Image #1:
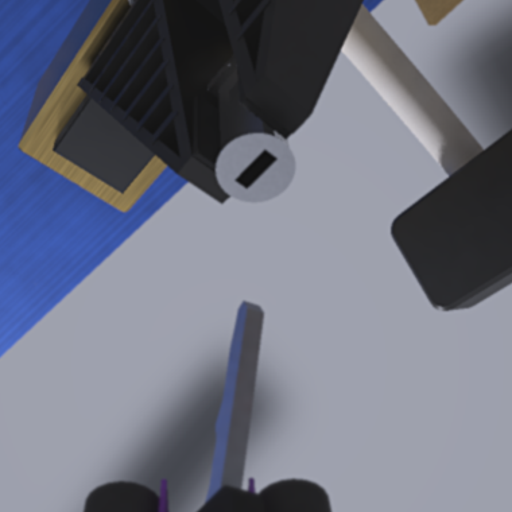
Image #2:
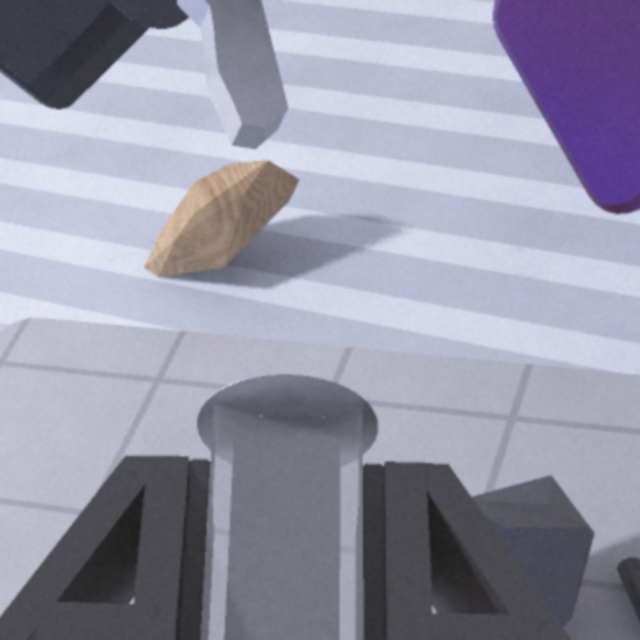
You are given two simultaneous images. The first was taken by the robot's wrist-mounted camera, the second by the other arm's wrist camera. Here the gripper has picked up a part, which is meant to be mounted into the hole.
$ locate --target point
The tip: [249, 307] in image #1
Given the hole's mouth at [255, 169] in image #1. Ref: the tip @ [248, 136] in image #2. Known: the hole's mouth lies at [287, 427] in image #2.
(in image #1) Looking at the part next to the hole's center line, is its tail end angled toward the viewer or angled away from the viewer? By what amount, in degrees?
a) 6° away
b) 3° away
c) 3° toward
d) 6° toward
a
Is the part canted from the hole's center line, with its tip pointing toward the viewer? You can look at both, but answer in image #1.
Yes
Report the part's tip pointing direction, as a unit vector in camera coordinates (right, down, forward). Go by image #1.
[0.13, -0.84, 0.53]
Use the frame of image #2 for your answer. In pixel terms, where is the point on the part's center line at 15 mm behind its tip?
[222, 18]
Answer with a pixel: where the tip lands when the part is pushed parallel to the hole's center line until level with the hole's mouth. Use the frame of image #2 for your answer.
[235, 425]
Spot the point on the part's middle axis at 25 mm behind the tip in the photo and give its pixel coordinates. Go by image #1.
[225, 471]
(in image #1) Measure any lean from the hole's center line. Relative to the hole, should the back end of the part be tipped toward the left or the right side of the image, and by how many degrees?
Toward the right side, 10 degrees
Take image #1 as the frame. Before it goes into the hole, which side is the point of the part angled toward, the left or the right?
It's angled toward the right.
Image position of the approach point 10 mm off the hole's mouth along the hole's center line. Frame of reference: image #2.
[290, 318]
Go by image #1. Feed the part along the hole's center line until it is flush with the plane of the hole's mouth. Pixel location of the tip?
[240, 184]
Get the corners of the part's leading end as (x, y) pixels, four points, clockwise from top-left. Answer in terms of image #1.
[243, 300], [260, 305], [254, 314], [238, 308]
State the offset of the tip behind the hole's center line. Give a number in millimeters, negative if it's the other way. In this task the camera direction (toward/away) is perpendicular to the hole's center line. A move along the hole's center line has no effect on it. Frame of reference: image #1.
2.7
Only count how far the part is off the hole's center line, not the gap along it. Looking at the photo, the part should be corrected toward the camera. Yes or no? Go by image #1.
Yes
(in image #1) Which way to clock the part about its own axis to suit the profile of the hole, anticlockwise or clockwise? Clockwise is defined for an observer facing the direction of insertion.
Clockwise
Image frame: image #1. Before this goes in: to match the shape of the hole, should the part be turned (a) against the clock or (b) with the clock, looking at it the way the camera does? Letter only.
b
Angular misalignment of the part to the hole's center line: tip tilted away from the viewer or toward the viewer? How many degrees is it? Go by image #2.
Toward, 3°
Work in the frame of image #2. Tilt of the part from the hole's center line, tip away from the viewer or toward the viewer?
Toward
